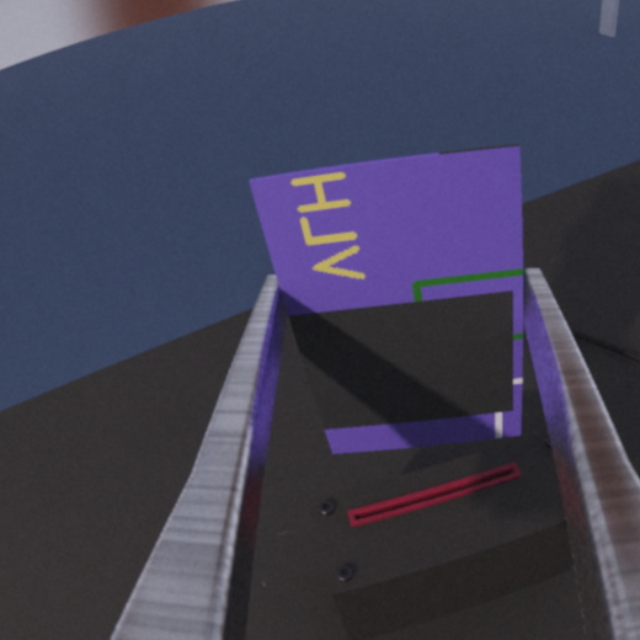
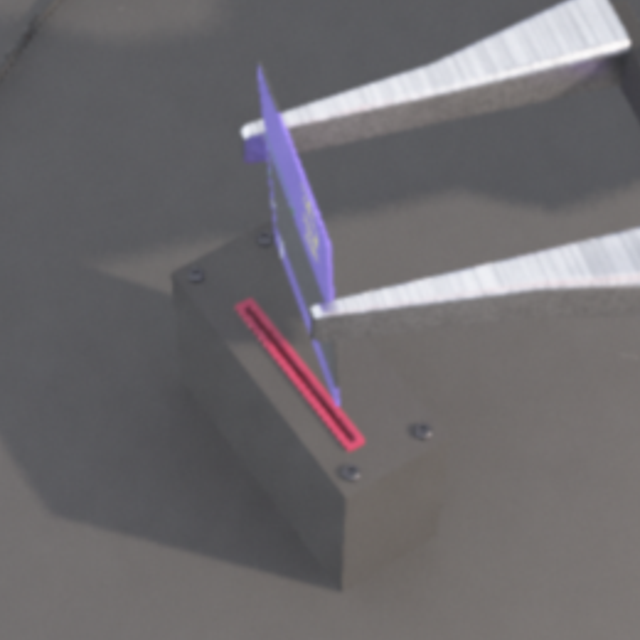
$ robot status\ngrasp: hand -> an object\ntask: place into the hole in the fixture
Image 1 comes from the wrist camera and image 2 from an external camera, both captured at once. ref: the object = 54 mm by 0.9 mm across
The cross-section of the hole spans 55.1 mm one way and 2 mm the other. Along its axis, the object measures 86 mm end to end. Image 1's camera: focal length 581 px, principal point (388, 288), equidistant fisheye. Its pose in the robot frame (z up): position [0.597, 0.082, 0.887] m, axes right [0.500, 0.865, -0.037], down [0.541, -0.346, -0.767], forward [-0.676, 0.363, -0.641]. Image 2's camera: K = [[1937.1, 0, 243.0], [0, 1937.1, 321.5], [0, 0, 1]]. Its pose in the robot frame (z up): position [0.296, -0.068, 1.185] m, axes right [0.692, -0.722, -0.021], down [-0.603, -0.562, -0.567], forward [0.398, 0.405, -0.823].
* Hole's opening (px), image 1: (436, 494)
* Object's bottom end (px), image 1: (426, 445)
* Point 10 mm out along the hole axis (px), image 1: (437, 478)
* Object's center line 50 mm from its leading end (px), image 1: (404, 306)
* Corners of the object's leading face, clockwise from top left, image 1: (337, 451), (515, 434), (516, 436), (337, 454)
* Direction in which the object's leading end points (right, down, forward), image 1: [0.14, 0.81, 0.57]
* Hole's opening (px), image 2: (298, 371)
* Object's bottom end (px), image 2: (306, 321)
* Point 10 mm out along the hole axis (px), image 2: (298, 352)
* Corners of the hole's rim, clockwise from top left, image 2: (244, 308), (250, 305), (355, 437), (349, 441)
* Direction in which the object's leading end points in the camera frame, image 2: [0.07, 0.46, 0.88]
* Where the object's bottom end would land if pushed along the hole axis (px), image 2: (306, 381)
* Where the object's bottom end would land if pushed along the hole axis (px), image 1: (424, 497)

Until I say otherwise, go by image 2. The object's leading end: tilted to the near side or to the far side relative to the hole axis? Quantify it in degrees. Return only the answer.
Far side, 7 deg

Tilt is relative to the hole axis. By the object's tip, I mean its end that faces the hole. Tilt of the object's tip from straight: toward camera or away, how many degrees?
Away, 7°

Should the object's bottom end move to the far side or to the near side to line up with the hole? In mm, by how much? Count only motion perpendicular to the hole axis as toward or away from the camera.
Far side, 3.4 mm

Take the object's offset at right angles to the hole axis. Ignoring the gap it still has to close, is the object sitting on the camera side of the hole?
Yes

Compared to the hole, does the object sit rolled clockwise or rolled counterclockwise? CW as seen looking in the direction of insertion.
Clockwise

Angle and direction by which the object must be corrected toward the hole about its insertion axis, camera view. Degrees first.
16° counterclockwise

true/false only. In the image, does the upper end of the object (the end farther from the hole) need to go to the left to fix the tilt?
false

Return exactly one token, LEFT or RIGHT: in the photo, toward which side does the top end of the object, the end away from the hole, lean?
LEFT

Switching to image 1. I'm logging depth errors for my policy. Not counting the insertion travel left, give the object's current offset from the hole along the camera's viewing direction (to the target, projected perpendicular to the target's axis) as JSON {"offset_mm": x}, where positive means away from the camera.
{"offset_mm": -1.4}
